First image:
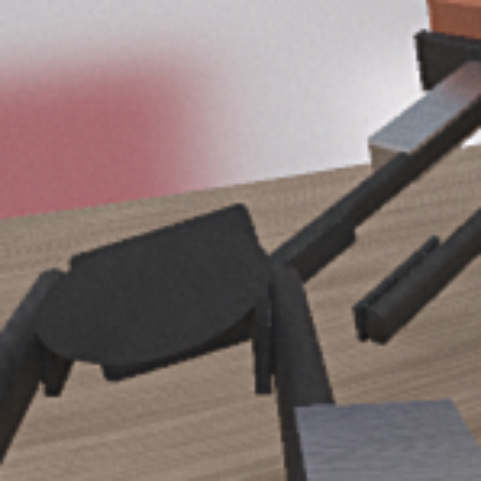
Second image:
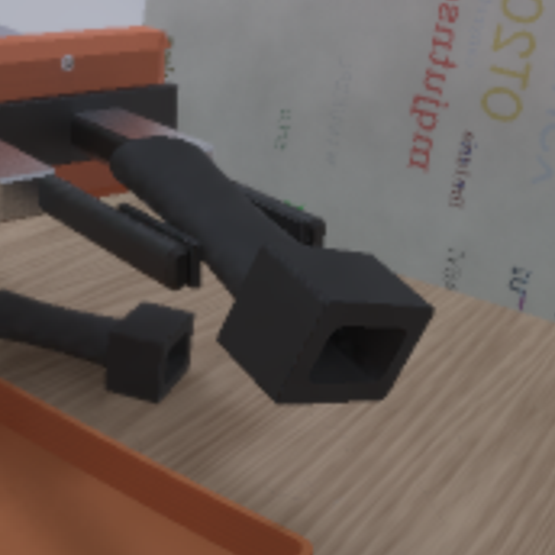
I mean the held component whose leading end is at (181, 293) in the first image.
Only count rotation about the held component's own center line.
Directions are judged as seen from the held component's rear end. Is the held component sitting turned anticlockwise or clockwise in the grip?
Anticlockwise
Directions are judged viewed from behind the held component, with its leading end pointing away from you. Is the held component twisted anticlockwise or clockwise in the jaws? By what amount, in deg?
17° anticlockwise
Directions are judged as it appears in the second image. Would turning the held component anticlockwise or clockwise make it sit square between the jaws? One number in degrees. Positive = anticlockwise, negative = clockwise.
+17
